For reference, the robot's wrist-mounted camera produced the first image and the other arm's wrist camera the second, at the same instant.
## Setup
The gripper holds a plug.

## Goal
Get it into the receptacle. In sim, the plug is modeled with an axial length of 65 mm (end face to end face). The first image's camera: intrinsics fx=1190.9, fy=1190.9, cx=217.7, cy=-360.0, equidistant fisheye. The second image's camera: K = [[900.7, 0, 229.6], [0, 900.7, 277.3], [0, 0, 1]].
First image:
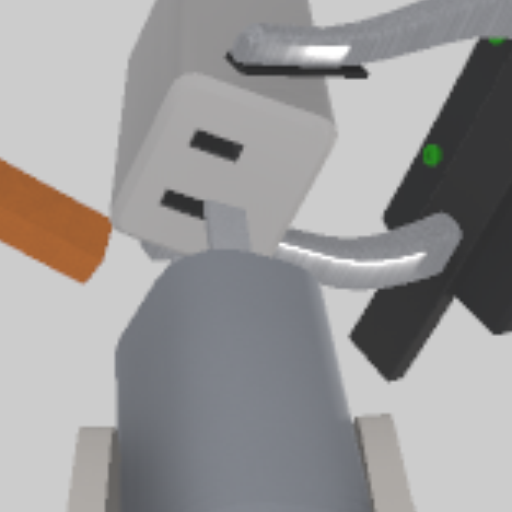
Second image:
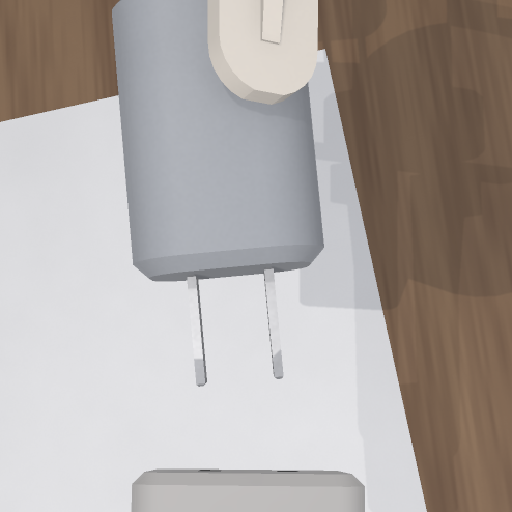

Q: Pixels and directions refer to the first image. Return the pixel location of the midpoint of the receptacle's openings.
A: (201,175)

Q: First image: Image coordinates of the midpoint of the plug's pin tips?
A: (206,234)

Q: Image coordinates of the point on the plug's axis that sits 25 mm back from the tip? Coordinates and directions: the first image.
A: (220,351)

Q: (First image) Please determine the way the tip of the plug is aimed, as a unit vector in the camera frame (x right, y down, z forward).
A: [-0.08, -0.24, 0.97]

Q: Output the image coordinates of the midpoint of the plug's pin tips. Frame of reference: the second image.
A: (240,381)

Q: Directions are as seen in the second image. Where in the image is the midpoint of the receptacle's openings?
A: (248,470)

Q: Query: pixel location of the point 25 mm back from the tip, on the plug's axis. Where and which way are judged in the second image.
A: (226,232)

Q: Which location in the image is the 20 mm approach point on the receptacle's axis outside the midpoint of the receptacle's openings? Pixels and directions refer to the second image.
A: (249,348)

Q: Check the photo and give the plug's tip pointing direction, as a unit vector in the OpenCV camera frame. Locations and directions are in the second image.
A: [0.09, 0.99, -0.07]

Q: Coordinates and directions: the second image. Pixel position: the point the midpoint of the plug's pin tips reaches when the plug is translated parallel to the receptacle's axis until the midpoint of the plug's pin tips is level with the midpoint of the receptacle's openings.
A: (239,470)

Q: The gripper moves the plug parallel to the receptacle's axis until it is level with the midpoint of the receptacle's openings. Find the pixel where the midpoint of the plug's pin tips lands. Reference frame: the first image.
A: (206,185)

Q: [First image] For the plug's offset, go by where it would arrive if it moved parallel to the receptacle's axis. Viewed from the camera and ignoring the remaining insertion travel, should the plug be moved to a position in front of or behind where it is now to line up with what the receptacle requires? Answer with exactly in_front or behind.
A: in_front

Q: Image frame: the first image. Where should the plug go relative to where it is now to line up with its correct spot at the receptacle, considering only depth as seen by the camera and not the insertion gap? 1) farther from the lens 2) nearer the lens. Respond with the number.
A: 2

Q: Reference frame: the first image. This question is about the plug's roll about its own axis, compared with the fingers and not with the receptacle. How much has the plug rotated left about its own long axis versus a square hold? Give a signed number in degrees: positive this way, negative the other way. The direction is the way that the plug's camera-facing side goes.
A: -27

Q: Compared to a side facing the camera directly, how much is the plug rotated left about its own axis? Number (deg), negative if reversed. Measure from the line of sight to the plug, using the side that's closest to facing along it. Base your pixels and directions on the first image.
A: -29

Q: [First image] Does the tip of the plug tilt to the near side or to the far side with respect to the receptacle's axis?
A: Near side

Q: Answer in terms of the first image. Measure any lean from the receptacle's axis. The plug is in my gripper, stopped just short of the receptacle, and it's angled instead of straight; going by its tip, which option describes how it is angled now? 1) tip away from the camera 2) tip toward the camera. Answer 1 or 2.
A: 2

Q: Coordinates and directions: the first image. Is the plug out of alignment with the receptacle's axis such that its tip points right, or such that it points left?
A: Left
